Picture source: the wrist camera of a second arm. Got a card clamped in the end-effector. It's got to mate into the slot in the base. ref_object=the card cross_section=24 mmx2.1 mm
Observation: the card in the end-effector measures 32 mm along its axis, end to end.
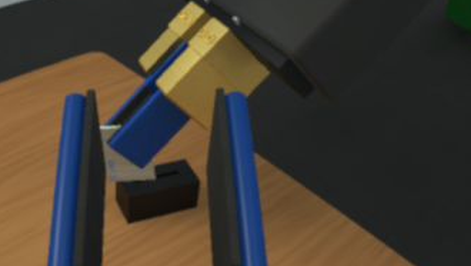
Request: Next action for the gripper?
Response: Tilt the card's top 8 degrees right and 3 degrees toward the camera, pivoting on its leading end. Twist it 24 degrees counterclockwise, as seen from its top. Move the card 13 mm right and 6 mm away from the camera. Then slide it straight in.
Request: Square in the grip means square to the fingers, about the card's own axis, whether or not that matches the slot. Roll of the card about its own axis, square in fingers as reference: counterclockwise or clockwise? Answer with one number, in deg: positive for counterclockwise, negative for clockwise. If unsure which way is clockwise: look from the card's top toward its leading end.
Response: -21
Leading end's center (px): [131, 179]
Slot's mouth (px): [157, 176]
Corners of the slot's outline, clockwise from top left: [134, 180], [177, 170], [179, 173], [136, 183]
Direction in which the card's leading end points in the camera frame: [0.09, 0.79, 0.60]
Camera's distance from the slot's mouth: 28.4 cm
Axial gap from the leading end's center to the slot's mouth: 2 mm
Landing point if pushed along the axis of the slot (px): [131, 182]
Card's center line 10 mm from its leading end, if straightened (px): [132, 164]
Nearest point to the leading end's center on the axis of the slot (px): [157, 173]
